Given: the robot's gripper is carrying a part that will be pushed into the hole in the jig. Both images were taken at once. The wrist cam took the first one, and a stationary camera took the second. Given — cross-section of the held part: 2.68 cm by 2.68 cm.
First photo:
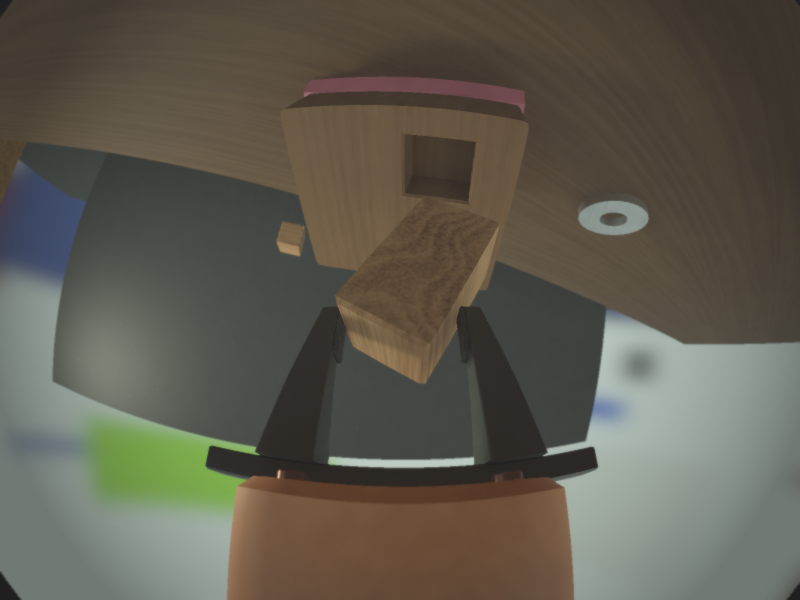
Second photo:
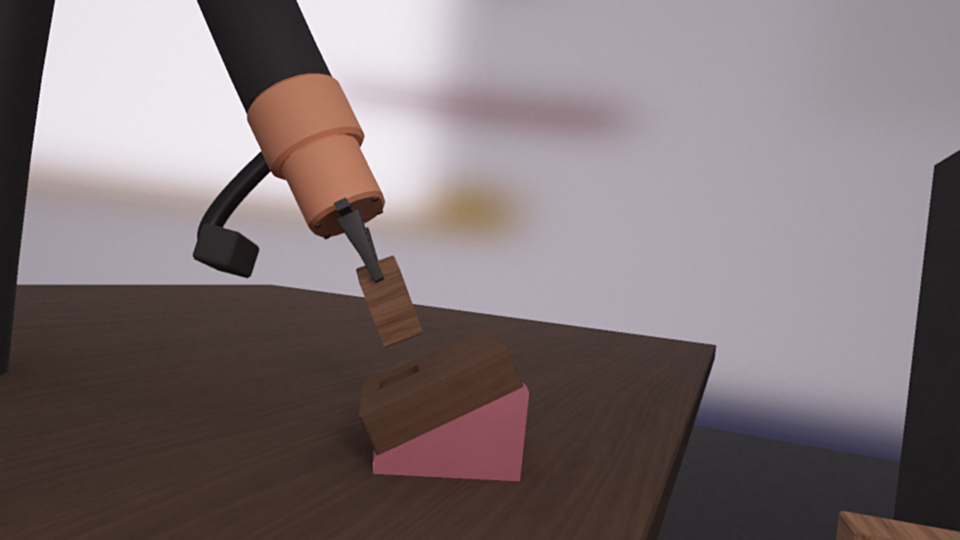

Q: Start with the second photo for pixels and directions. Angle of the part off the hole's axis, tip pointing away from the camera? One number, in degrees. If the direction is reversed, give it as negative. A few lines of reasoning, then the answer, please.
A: If it were straight, the part would be seen about 83° from end-on
It's seen about 64° from end-on
Its tail end leans 83 - 64 = 19° toward the camera, so its tip points away from the camera
Answer: 19
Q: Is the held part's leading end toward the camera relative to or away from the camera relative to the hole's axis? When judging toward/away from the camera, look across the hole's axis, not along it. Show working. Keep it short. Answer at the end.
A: The second photo: tip at (401, 332), hole at (398, 376)
The first photo: tip at (458, 236), hole at (438, 169)
Let g be the gap along the axis, d the offset away from the second photo's camera, and s the offset to the right in the second photo
s ≈ 13.5 mm
In the second photo it looks 25.3 mm out along the axis: 0.98 g + 0.18 d = 25.3
In the first photo it looks 13.4 mm across the axis (right is positive): 0.98 d + 0.21 s = 13.4
Solving: g = 23.8 mm, d = 10.8 mm
Answer: away
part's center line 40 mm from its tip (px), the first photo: (400, 320)
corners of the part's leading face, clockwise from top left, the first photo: (429, 198), (496, 222), (484, 271), (427, 248)
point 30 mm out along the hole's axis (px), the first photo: (426, 211)
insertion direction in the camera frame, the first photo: [0.21, -0.76, 0.62]
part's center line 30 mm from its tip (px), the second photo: (386, 294)
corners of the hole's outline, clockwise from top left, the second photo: (379, 380), (416, 363), (418, 371), (378, 389)
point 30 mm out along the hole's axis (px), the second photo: (379, 334)
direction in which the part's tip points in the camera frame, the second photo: [0.27, 0.88, 0.40]
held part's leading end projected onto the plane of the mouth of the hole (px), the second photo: (415, 364)
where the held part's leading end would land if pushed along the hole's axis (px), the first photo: (463, 200)
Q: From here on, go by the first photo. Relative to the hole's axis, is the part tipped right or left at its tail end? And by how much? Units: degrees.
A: left, 19°
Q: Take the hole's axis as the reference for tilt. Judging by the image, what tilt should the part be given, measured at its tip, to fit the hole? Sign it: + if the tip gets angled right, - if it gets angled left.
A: -19°
